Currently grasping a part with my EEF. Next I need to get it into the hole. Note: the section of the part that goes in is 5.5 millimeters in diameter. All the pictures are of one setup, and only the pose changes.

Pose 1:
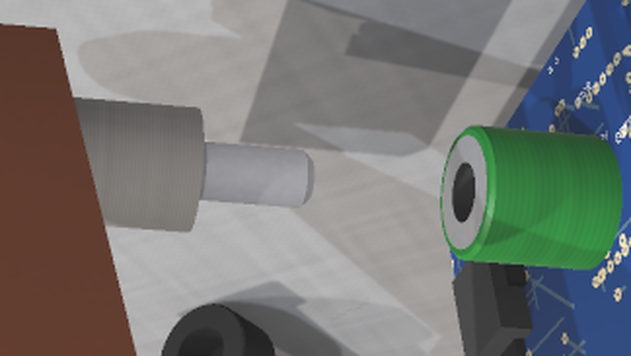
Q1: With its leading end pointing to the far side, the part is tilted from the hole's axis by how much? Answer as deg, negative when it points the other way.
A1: 0
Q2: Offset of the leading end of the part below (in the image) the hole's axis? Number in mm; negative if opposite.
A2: 0.0
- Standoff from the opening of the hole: 14.8 mm

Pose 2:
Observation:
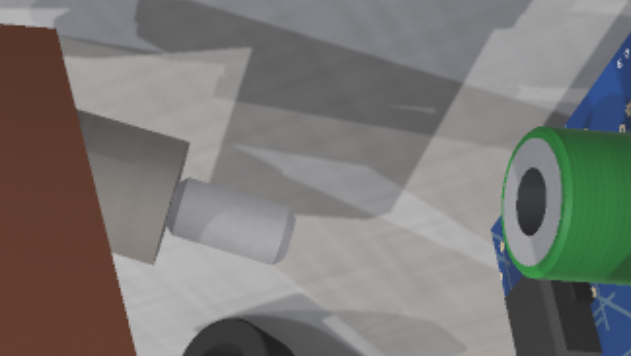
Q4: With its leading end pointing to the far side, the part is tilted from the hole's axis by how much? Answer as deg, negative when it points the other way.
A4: -10
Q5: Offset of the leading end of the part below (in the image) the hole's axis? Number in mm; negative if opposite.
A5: 4.7
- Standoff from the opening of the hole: 18.3 mm

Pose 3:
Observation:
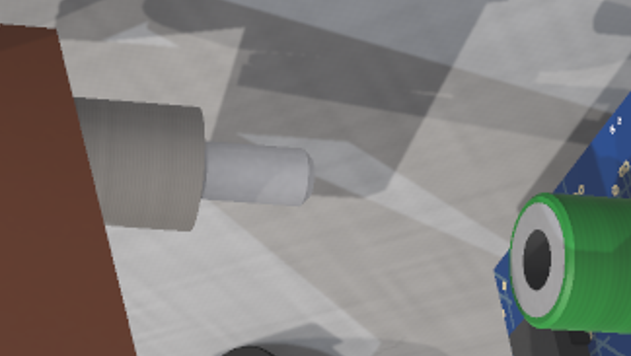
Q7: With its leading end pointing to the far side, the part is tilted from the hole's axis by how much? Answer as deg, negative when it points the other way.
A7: -1
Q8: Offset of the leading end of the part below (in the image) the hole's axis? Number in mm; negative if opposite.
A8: -6.3
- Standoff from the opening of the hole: 22.0 mm

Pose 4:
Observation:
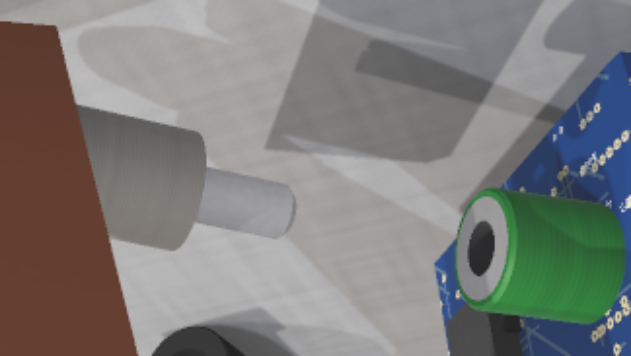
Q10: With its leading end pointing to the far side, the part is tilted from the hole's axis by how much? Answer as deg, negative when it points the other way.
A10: 6
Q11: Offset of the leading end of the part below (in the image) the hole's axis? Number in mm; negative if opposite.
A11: -0.9
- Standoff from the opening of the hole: 22.2 mm

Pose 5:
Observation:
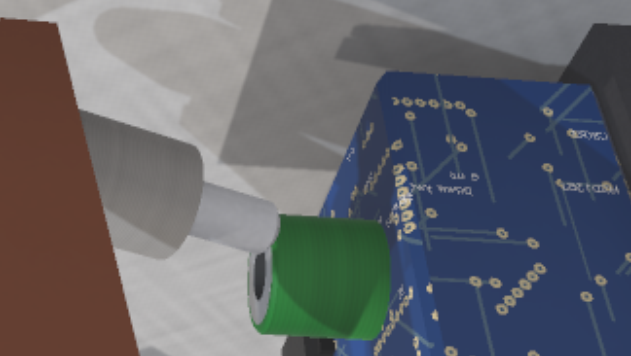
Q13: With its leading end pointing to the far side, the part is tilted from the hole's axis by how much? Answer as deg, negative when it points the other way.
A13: 17
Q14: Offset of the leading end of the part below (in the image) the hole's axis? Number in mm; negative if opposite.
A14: -4.5
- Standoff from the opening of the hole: 0.8 mm

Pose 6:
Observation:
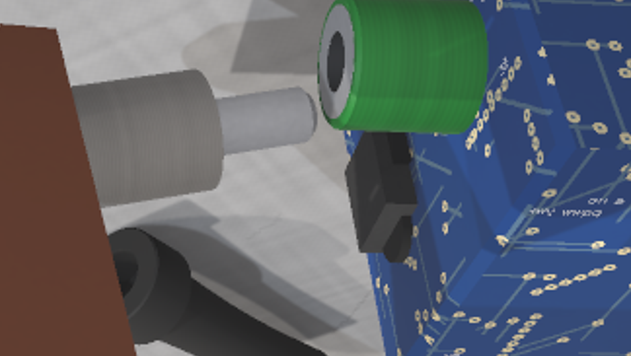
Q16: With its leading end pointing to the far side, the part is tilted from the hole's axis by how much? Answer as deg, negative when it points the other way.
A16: 8
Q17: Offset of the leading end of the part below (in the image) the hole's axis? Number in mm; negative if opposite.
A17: 5.0
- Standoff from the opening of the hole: 1.3 mm

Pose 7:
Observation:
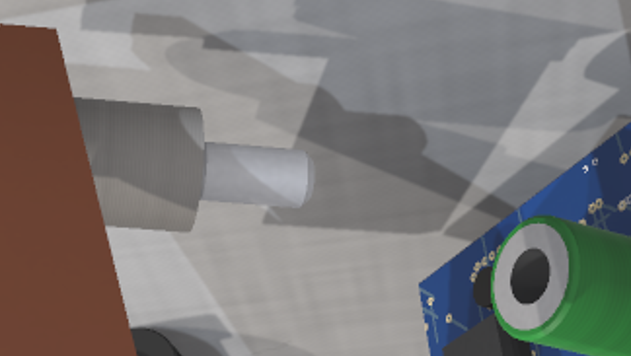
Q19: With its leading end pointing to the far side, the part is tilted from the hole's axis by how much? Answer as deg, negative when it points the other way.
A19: -13
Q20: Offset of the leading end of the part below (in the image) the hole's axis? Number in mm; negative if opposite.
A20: -3.8
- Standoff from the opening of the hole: 26.1 mm

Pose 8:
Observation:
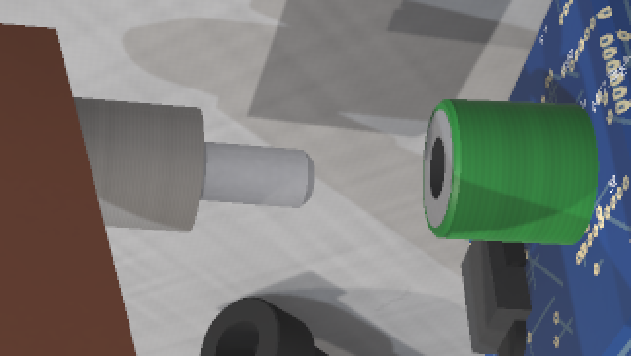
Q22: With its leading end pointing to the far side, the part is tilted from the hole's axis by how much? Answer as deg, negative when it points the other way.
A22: 7
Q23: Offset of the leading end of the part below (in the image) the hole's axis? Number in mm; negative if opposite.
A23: 1.6
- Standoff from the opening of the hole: 11.3 mm
